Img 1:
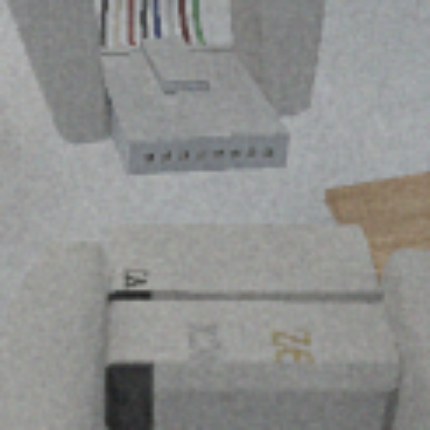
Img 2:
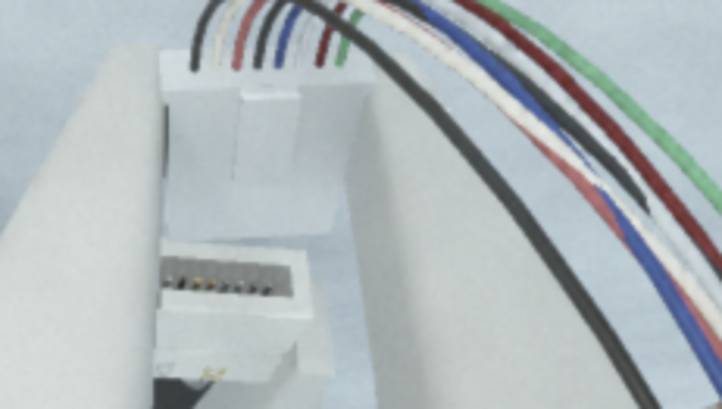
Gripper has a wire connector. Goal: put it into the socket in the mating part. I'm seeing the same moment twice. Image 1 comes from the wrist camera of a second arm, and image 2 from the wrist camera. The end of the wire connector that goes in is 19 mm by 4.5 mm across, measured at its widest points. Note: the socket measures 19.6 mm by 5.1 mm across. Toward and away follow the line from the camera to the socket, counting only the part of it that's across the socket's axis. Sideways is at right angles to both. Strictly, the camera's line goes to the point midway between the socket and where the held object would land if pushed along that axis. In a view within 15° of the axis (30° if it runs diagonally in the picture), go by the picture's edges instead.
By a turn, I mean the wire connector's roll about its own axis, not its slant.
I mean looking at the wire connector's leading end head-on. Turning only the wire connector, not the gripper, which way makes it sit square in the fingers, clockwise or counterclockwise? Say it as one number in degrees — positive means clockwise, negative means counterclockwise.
-5
